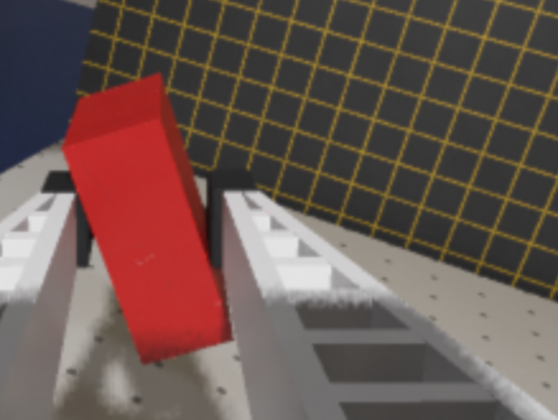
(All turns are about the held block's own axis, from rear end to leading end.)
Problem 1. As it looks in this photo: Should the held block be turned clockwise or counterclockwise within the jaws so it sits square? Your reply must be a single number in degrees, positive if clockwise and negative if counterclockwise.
18

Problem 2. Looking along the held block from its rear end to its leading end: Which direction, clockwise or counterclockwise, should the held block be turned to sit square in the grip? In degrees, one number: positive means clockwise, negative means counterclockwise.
18
